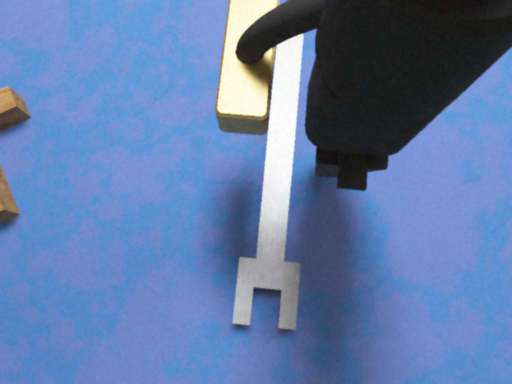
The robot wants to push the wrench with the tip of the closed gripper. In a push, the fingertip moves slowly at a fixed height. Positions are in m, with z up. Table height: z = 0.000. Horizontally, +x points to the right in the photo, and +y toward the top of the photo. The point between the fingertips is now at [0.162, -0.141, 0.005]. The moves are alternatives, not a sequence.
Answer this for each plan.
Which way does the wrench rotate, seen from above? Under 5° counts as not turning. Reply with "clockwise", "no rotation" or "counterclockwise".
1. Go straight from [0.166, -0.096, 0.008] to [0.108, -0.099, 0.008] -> counterclockwise
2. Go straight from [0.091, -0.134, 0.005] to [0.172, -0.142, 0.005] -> clockwise
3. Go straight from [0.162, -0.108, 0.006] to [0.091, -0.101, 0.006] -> counterclockwise
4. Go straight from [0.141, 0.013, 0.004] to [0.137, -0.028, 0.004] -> no rotation
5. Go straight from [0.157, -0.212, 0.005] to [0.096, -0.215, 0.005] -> clockwise
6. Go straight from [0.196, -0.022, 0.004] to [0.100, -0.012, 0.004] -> counterclockwise
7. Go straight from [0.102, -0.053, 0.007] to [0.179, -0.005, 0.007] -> clockwise
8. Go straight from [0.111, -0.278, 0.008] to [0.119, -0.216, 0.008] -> no rotation
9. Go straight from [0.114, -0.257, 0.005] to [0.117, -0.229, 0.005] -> no rotation
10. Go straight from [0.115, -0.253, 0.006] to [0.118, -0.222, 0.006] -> no rotation
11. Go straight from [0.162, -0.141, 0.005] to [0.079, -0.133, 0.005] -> counterclockwise
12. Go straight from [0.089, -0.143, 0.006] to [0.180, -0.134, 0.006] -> clockwise
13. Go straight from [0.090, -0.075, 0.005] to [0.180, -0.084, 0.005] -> clockwise
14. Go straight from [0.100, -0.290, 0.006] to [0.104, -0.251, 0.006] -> no rotation
